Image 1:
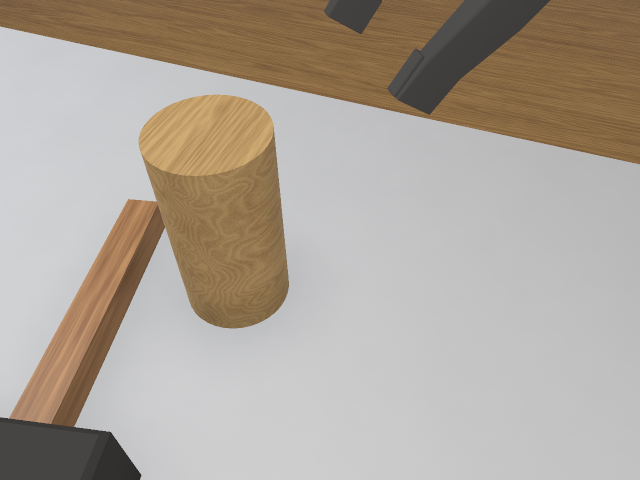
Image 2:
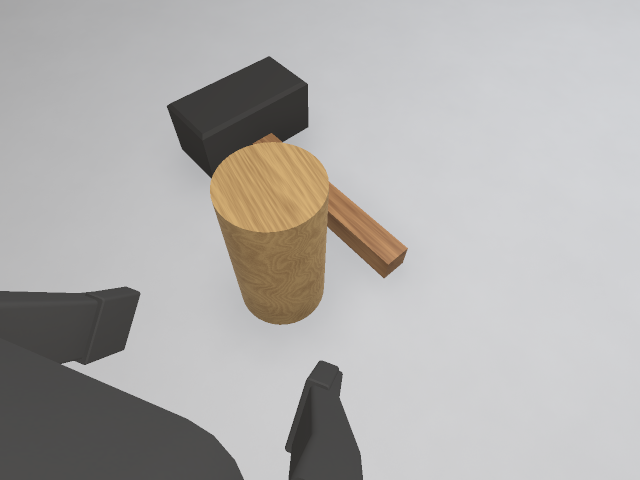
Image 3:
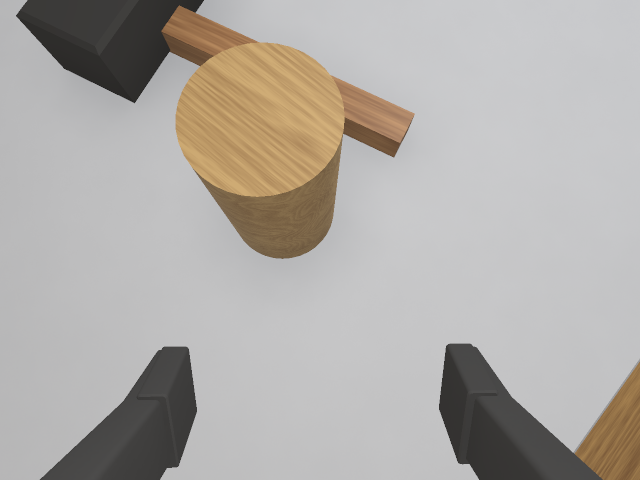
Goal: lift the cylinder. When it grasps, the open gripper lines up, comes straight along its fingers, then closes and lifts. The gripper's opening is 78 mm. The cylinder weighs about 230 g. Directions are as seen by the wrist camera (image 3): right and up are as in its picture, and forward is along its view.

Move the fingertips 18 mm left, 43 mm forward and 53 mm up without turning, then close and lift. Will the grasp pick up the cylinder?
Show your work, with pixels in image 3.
Open fingertips: [178, 218] and [369, 216]
Their height above the table: 97 mm
Way in: clear.
The fingers overlap it by 13 mm from their tips.
They meet a corner or a slope.
That's too steep for friction to hold.
Answer: No
